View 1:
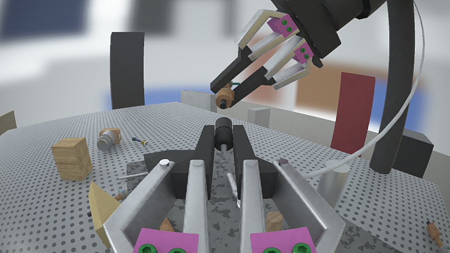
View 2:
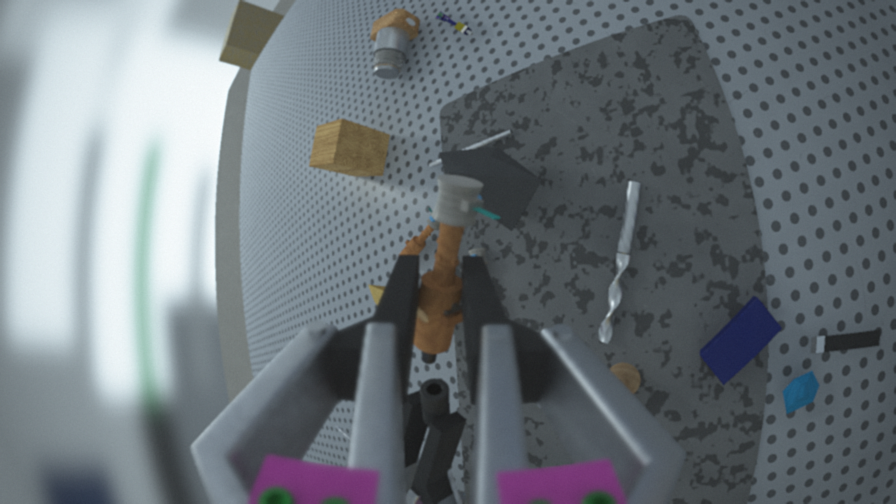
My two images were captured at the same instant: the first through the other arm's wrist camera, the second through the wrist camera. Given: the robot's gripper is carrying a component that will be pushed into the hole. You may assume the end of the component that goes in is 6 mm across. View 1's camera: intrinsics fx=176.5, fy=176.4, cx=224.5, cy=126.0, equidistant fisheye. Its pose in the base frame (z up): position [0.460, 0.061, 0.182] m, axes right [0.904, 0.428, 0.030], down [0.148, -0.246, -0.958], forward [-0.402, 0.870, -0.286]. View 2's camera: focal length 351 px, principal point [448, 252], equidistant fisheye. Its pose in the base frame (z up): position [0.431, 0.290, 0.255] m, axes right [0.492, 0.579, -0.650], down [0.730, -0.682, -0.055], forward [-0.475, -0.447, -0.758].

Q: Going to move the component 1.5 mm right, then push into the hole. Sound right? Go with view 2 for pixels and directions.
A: No. Swing the component's back end 11° left and 4° to the near side, pivoting on its leading end. Then make that move, and push it straight in.
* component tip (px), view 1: [223, 106]
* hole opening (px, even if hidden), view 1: [223, 123]
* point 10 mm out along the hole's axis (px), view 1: [223, 115]
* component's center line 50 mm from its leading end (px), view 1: [225, 87]
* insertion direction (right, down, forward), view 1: [0.01, 0.68, -0.74]
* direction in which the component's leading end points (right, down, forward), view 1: [-0.04, 0.52, -0.85]
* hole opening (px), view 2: [434, 388]
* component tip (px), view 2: [428, 359]
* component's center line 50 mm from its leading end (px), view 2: [448, 244]
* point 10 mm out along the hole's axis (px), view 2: [433, 374]
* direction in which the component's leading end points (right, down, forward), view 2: [-0.16, 0.90, 0.41]
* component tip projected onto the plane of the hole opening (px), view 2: [431, 389]
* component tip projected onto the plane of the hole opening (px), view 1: [223, 121]

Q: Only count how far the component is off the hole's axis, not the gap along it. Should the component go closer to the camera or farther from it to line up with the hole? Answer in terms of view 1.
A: Farther
